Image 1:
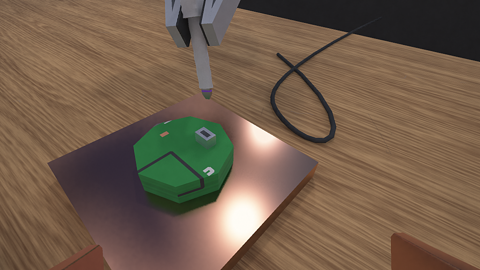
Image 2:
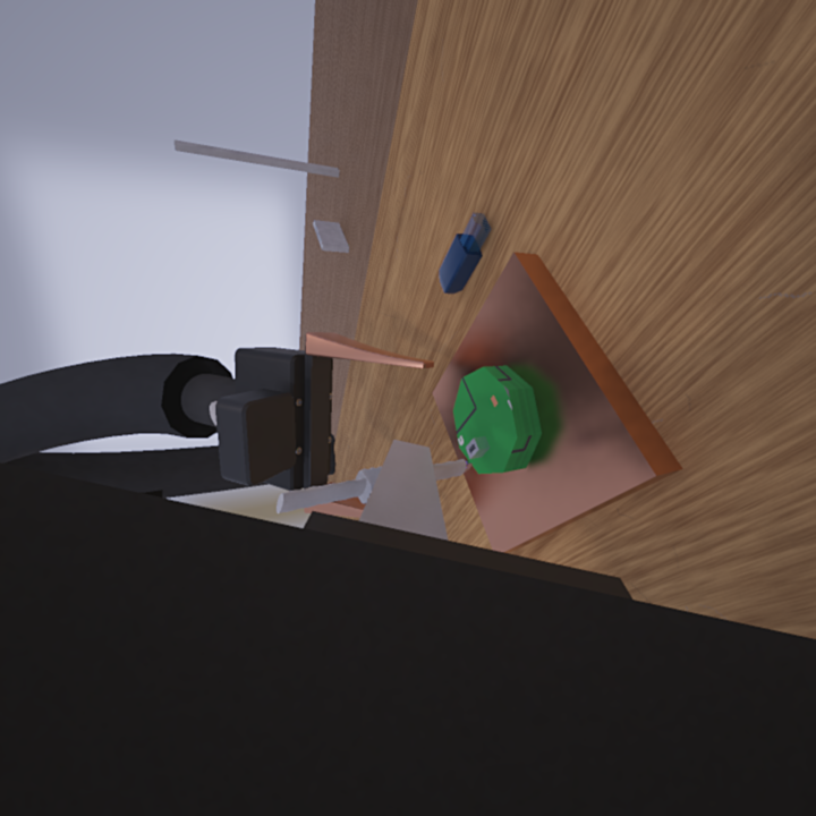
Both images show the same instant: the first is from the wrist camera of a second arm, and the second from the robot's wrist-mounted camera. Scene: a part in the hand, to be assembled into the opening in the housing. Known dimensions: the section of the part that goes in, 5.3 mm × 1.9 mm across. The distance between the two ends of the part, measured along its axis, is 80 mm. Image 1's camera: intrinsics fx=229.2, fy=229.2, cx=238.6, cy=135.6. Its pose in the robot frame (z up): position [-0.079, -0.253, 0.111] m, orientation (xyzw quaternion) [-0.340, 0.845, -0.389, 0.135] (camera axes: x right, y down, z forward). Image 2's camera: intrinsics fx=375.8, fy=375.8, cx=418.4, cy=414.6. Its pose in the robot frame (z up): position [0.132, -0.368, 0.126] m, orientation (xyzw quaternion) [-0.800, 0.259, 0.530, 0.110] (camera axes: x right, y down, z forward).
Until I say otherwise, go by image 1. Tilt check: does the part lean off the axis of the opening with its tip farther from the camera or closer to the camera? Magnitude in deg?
Closer, 17°
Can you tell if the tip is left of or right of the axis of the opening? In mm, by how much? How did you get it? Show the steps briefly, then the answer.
Tip at [208, 99], opening at [205, 133]
Gap along the axis ≈ 11.0 mm
Pushed straight in, it lands at [209, 115]
Its miss has a component of 5.0 px right
Scale that way ≈ 1.85 px/mm
Offset = 5.0 / 1.85 = 2.7 mm
Final answer: Right, 2.7 mm
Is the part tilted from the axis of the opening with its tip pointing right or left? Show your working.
Tip at [208, 99]
30 mm back along its center line: [198, 39]
If it were straight, that would be at [204, 42]
The difference has a component of 5.7 px left
At about 2.15 px/mm, that's 5.7 / 2.15 = 2.7 mm
Its rear end leans asin(2.7 / 30) = 5° that way, so its tip points right
Final answer: Right
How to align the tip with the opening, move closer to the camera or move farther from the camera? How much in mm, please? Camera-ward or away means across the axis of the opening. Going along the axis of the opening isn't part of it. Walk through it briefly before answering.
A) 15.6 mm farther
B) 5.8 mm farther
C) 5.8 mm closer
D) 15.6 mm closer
Image 1: tip at [208, 99], opening at [205, 133]
Image 2: tip at [470, 465], opening at [471, 448]
Let g be the gap along the axis, d the offset away from image 1's camera, and s the offset to the right in image 1
s ≈ 2.7 mm
In image 1 it looks 18.5 mm out along the axis: 0.76 g + 0.65 d - 0.01 s = 18.5
In image 2 it looks 1.8 mm out along the axis: 0.85 g - 0.51 d + 0.14 s = 1.8
Solving: g = 11.0 mm, d = 15.6 mm
Final answer: D
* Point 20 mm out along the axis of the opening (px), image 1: [202, 100]
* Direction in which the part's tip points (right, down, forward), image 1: [0.10, 0.90, 0.43]
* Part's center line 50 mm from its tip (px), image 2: [371, 485]
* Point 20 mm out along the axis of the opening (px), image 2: [433, 454]
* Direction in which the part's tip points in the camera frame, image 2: [0.74, -0.04, 0.67]
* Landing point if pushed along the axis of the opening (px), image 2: [492, 461]
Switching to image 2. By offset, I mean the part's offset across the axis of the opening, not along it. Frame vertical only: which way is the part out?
Toward the bottom
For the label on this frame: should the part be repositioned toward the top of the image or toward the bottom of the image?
Top
